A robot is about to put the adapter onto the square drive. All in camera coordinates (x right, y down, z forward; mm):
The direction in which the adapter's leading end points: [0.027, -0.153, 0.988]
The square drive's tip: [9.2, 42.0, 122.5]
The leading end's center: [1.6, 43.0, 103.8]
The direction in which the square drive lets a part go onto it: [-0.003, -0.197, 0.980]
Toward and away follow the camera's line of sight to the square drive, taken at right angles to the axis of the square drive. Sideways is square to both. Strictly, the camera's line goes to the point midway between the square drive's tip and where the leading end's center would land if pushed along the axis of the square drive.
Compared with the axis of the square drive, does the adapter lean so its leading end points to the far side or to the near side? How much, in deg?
Far side, 2.7 deg
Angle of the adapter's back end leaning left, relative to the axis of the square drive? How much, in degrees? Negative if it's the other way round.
+1.5
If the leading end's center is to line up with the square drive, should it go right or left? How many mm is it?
Right, 7 mm
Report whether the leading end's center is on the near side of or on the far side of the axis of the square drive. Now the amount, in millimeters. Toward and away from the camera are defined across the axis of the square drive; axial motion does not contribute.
Near side, 3 mm
